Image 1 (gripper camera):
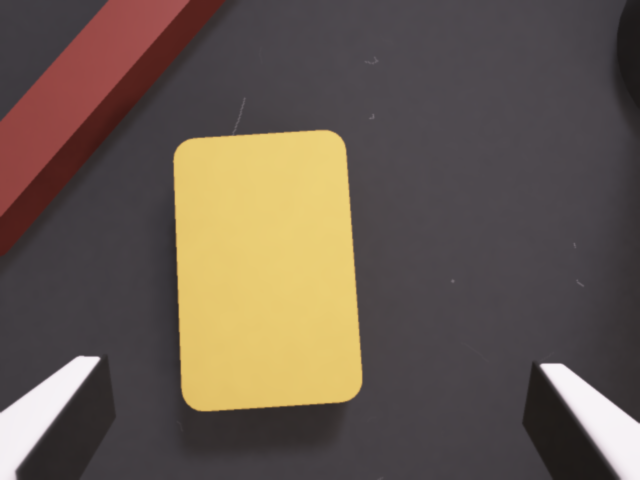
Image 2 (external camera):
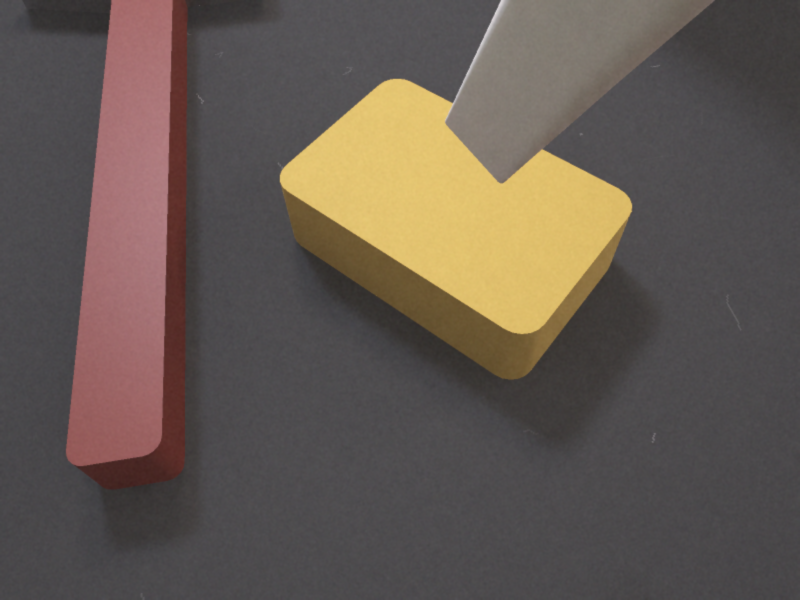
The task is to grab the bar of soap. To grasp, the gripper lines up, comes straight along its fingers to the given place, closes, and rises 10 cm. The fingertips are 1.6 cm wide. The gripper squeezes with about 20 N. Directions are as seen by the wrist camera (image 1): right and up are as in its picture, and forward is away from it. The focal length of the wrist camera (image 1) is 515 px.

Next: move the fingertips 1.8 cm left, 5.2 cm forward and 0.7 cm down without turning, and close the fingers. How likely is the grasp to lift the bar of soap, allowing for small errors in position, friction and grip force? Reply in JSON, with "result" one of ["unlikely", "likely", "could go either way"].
{"result": "unlikely"}

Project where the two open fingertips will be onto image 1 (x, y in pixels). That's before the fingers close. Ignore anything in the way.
[123, 362] and [405, 366]

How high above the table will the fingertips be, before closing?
3.4 cm
